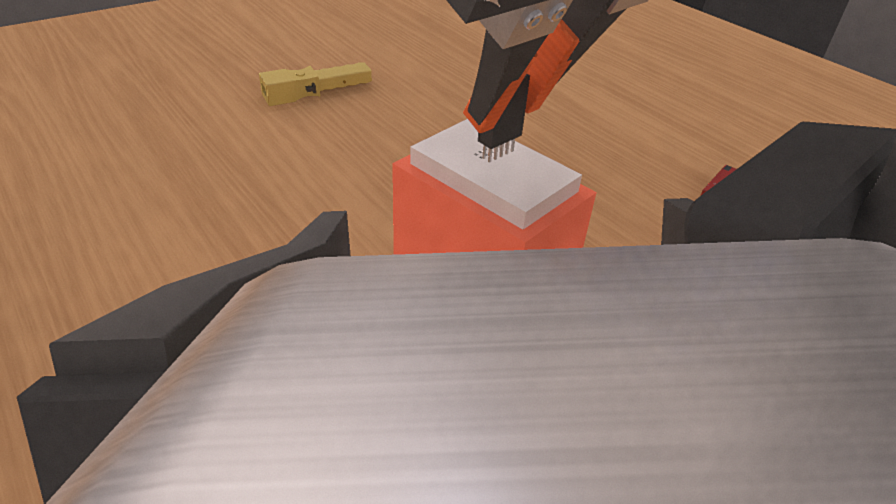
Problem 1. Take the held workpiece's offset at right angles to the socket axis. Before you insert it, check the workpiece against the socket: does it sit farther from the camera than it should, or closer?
Closer

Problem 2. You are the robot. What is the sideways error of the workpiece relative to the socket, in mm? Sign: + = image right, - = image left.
+3 mm

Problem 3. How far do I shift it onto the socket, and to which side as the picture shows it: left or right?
3 mm to the left

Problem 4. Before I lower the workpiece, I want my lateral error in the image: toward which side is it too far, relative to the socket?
The right.
